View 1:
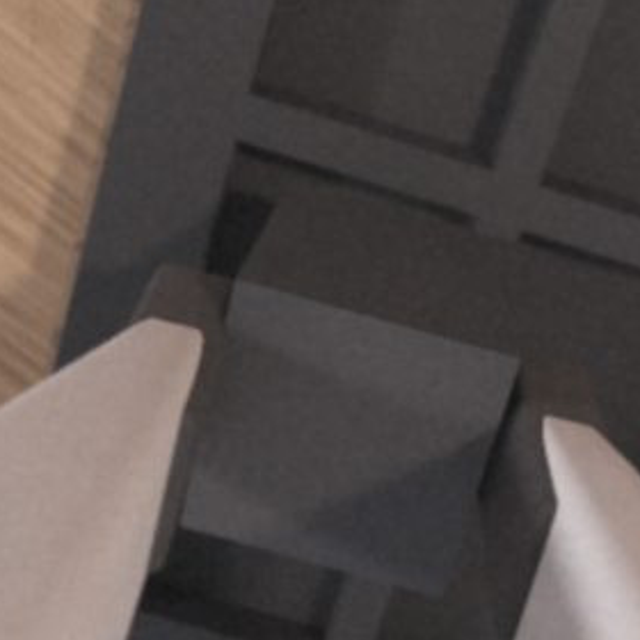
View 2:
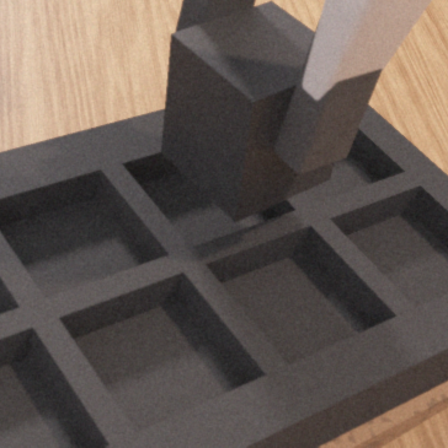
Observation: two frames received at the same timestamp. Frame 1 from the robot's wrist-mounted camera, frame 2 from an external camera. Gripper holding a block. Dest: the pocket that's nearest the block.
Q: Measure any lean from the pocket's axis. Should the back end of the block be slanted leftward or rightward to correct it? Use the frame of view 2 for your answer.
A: It should be slanted rightward.

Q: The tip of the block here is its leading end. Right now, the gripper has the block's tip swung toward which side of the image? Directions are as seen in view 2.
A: Right

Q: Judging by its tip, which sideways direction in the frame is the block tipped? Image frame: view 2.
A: Right

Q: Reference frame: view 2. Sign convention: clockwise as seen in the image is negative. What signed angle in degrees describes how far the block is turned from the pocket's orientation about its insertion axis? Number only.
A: 3

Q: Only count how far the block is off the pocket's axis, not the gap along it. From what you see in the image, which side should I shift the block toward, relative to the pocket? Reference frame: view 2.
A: The left

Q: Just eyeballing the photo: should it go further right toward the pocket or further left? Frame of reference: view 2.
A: It should go further left.

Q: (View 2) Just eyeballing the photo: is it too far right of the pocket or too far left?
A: It's too far right.

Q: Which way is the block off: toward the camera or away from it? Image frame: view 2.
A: Toward the camera, 2.8 mm.

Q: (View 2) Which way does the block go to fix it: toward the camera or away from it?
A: Away from the camera, 2.8 mm.
